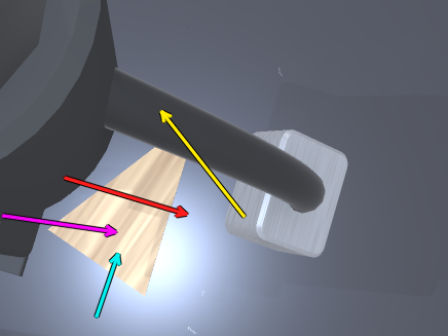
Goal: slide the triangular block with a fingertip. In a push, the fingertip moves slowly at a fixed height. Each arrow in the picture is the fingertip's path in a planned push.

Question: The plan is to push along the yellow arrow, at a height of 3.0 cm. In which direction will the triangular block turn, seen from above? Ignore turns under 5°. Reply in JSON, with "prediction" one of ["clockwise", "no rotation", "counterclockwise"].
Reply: {"prediction": "counterclockwise"}
